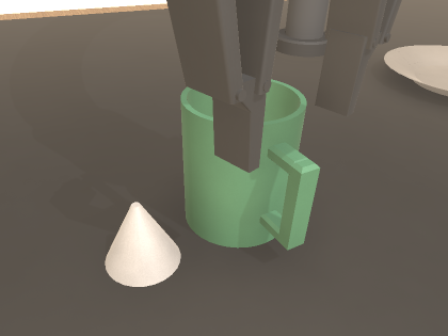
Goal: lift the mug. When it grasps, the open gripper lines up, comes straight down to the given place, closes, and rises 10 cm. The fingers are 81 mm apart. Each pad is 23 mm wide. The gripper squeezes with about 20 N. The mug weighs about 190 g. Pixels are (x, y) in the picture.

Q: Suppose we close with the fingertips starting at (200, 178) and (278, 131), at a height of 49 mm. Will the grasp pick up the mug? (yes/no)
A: yes
